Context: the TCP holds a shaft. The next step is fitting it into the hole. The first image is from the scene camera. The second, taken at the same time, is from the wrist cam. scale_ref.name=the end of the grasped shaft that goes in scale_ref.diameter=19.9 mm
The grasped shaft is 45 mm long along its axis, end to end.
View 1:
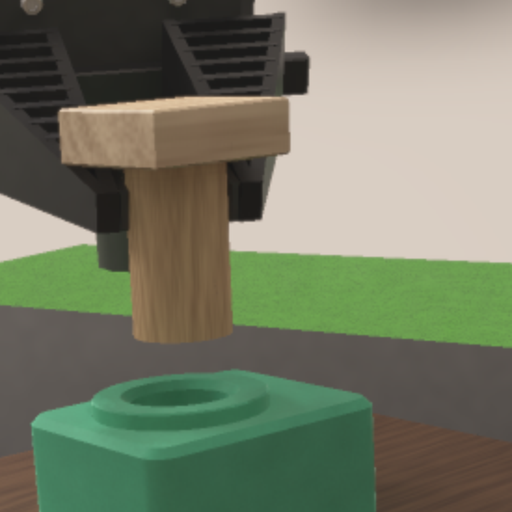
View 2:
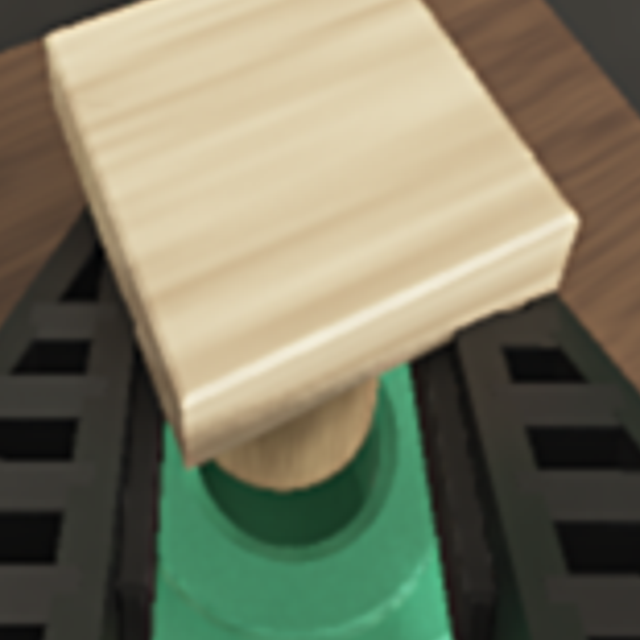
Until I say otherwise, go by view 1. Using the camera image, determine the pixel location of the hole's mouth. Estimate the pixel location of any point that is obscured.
[179, 392]

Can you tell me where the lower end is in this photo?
[183, 333]

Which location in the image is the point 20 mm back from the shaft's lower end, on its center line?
[178, 233]

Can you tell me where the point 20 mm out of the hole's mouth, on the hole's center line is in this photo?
[172, 294]

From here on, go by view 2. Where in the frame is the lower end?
[278, 376]

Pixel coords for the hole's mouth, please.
[287, 428]

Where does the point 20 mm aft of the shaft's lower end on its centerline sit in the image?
[283, 277]

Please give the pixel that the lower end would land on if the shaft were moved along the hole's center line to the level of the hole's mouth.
[273, 426]

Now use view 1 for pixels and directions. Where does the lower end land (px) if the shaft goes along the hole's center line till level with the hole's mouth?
[187, 391]

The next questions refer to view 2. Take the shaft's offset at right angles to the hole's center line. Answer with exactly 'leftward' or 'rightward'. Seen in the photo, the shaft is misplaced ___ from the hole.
leftward

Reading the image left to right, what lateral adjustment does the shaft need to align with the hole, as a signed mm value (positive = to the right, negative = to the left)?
+2 mm

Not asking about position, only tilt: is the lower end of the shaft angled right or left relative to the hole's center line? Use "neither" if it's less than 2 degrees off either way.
neither
